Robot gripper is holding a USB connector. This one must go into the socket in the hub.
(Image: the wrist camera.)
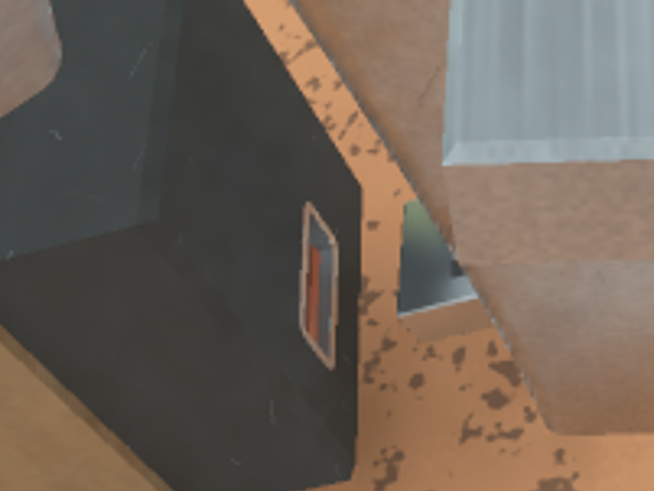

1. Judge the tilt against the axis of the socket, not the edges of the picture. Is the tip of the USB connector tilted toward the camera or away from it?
away
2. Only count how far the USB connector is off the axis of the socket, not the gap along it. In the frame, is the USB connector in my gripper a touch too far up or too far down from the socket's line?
down
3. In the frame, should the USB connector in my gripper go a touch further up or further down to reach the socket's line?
up
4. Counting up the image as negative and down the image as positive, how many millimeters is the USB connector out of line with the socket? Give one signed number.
+1 mm
